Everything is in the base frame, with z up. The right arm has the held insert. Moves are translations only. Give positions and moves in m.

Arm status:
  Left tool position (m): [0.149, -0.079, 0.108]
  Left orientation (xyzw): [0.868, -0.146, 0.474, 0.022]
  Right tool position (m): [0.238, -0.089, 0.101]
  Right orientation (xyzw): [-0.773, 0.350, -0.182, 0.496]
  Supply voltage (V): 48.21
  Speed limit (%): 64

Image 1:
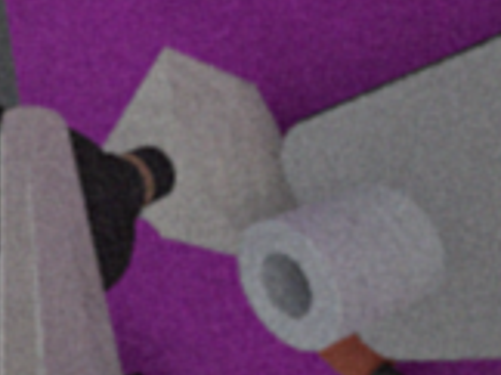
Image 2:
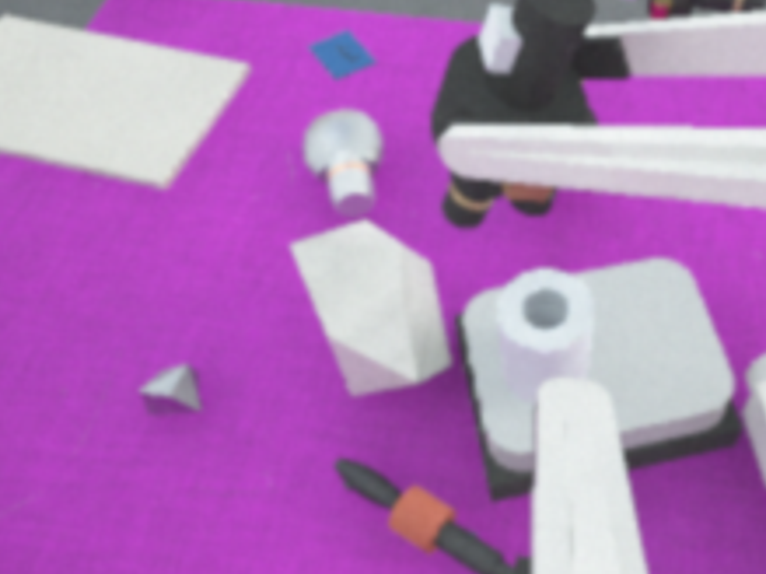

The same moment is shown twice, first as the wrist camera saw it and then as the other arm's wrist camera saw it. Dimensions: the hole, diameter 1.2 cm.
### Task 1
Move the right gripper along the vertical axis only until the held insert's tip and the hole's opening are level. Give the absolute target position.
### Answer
[0.238, -0.089, 0.093]
